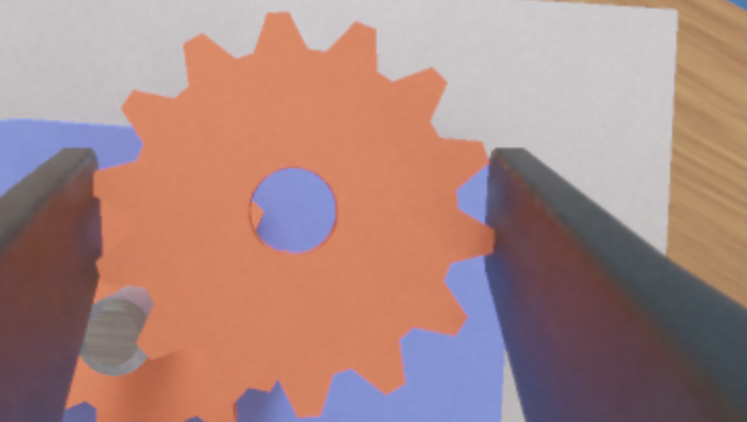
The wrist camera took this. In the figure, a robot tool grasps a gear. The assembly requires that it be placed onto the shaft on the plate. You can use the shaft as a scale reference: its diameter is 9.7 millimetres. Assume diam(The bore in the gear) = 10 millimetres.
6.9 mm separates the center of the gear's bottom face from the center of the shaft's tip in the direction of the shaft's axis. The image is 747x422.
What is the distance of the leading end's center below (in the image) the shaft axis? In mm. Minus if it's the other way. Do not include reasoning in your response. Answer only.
-15.7

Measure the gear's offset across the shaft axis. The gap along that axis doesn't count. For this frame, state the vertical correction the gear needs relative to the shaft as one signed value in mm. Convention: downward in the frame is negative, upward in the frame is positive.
-15.7 mm

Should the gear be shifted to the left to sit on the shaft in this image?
Yes

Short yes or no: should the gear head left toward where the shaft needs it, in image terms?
Yes

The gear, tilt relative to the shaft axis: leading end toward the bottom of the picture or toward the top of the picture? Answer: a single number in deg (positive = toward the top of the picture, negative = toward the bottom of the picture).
+0.4

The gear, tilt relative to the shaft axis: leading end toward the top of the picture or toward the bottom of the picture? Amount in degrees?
0.4 degrees up

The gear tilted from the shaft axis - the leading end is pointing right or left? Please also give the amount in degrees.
0.6 degrees left

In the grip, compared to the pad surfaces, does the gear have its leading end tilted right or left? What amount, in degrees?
0.0 degrees
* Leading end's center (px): (293,210)
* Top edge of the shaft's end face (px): (112,310)
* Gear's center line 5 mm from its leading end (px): (293,211)
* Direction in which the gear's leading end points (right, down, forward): [0.00, 0.07, 1.00]
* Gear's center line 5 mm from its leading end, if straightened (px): (292,211)
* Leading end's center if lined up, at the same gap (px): (102,345)
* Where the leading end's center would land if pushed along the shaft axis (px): (293,209)
